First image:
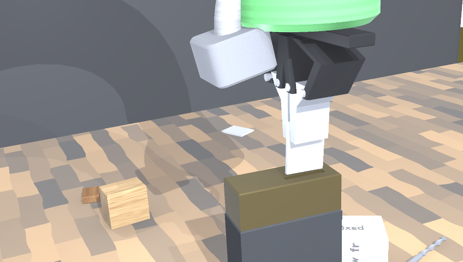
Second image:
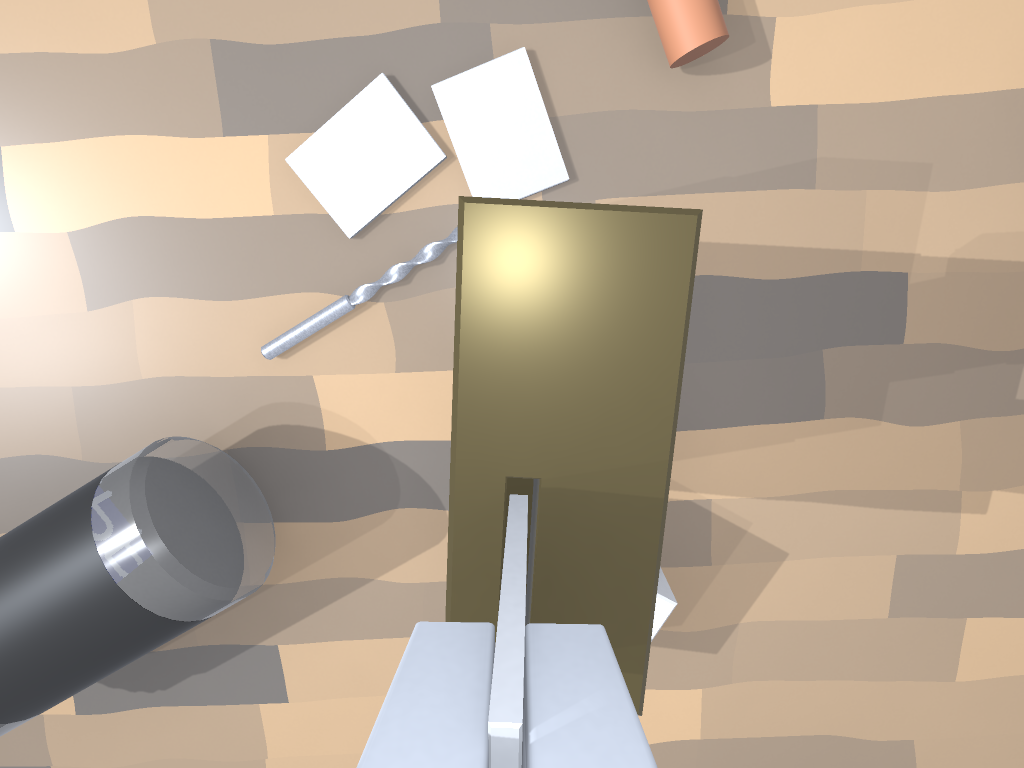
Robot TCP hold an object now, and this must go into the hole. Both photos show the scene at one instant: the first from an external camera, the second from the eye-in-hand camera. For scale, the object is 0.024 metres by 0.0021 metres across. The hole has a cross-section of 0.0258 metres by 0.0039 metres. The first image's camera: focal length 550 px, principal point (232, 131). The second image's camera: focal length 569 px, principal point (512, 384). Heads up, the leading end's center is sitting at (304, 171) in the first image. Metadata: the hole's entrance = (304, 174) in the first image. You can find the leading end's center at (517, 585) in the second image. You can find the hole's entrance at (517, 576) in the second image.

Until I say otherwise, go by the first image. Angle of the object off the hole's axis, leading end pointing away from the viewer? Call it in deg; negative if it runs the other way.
1
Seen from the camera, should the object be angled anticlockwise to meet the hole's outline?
No
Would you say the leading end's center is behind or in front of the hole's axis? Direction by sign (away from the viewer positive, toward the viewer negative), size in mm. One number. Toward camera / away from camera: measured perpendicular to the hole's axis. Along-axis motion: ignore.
-0.1
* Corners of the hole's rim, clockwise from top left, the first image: (283, 177), (322, 169), (325, 171), (285, 179)
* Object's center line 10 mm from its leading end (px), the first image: (304, 155)
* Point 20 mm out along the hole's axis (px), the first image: (303, 142)
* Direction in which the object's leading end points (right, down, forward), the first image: [0.01, 0.94, 0.34]
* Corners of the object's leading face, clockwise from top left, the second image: (509, 493), (528, 494), (524, 670), (507, 669)
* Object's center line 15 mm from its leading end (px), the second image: (512, 679)
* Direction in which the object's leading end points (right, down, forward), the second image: [0.04, -0.25, 0.97]
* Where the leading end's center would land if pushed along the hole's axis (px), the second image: (517, 575)
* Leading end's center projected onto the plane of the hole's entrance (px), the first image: (304, 174)
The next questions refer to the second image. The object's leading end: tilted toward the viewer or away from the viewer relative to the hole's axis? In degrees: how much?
2° toward
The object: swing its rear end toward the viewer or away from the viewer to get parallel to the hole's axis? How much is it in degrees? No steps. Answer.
2° toward
